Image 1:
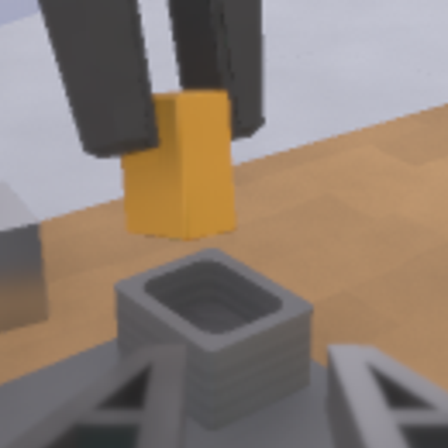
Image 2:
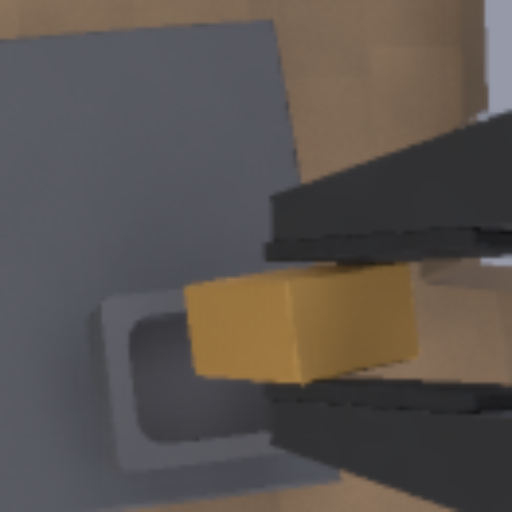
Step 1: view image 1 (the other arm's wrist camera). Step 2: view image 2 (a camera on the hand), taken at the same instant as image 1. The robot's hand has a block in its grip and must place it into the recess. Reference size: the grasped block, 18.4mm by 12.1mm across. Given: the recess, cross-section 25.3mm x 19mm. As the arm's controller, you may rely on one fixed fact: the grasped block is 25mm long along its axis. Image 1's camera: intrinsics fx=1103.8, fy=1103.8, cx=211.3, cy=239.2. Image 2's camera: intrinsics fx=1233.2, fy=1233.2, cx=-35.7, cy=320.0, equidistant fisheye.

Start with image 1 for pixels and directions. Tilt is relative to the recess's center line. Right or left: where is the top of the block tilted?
left
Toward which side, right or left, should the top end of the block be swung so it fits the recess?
right
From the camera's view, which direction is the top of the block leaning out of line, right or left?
Left
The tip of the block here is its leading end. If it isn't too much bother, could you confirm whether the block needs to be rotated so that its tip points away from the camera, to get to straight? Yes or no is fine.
Yes
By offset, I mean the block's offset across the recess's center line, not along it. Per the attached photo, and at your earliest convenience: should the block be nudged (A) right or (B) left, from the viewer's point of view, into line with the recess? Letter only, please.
A
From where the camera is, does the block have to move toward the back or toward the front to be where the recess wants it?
back
